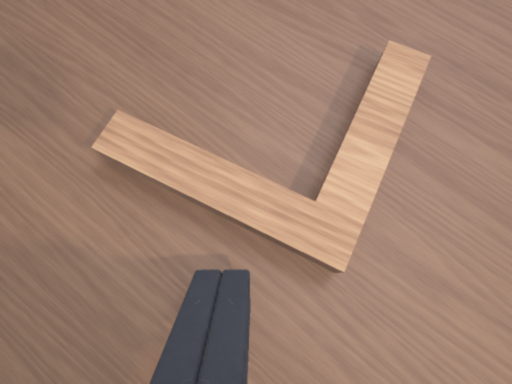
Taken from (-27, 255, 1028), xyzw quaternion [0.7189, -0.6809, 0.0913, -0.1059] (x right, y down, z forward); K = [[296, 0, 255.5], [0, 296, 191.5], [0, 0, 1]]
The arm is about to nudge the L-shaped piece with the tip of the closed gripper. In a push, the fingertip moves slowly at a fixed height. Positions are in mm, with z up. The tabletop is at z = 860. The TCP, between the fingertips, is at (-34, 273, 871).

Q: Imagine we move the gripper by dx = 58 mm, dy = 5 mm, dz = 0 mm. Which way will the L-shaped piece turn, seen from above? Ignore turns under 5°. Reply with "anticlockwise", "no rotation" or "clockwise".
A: clockwise

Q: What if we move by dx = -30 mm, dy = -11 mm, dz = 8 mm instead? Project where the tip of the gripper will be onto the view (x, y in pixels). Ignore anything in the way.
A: (239, 361)
